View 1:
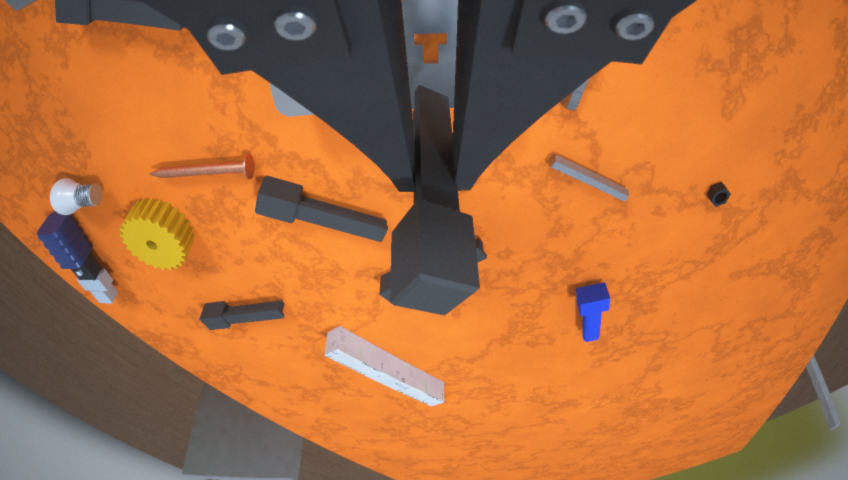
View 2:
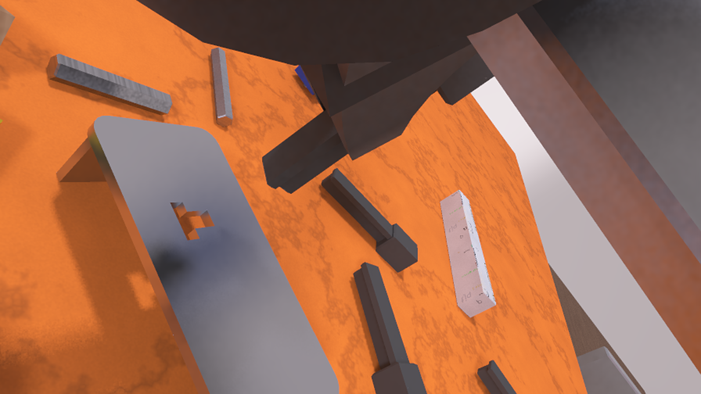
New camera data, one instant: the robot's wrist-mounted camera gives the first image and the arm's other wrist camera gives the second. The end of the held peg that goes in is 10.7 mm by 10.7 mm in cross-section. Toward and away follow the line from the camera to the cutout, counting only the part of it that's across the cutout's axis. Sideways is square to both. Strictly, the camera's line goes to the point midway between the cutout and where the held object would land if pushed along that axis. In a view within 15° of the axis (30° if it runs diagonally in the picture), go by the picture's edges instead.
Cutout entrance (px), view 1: [430, 48]
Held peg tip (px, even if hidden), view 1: [426, 101]
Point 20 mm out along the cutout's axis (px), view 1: [431, 70]
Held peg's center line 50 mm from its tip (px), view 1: [431, 224]
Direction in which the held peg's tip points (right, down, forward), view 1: [-0.03, -0.83, 0.56]
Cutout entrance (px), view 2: [195, 219]
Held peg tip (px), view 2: [275, 180]
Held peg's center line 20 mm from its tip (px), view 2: [333, 139]
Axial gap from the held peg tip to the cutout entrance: 23.0 mm
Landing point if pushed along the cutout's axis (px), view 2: [223, 222]
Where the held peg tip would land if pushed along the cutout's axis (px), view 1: [426, 73]

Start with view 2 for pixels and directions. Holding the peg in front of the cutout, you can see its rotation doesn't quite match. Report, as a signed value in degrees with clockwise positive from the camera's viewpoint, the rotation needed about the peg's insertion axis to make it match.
-30 degrees

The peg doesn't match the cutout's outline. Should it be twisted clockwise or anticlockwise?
anticlockwise

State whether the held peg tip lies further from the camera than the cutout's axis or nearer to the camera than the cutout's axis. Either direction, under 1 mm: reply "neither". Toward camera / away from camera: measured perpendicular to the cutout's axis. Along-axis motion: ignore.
Further

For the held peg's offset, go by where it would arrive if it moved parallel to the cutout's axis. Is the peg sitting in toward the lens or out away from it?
out

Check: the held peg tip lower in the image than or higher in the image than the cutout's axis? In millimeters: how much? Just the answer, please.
Lower, 5.7 mm

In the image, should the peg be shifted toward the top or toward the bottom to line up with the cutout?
Toward the top

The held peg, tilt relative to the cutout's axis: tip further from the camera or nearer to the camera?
Nearer

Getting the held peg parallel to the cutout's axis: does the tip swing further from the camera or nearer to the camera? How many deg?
Further, 9 deg

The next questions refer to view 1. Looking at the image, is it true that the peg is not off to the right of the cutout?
Yes

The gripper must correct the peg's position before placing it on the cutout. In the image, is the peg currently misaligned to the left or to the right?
To the left

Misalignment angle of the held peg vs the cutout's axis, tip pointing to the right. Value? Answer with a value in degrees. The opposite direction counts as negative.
-1

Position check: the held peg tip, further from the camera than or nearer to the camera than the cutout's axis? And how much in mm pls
Further, 9.8 mm
